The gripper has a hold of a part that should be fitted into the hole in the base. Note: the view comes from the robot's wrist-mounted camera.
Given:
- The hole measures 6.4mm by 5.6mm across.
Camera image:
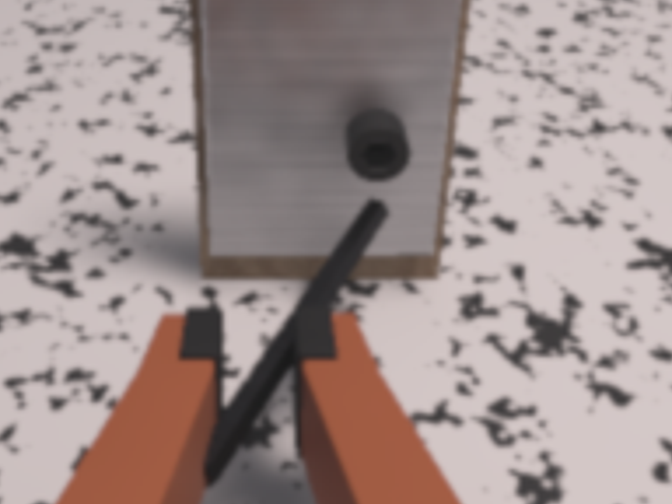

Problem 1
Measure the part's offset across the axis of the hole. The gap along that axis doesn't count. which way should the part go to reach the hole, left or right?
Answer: right

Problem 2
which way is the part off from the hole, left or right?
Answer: left

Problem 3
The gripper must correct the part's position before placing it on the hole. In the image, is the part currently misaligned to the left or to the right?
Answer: To the left

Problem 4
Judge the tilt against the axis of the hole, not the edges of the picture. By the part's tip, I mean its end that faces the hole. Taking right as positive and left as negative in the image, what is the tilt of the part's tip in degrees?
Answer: 25.2°

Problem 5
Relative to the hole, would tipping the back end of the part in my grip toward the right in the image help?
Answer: Yes

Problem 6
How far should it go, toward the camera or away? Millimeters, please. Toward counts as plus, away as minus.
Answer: +10.5 mm

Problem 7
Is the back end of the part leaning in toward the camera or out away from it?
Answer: toward

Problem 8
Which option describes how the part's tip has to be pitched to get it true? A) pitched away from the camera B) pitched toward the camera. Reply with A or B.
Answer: B
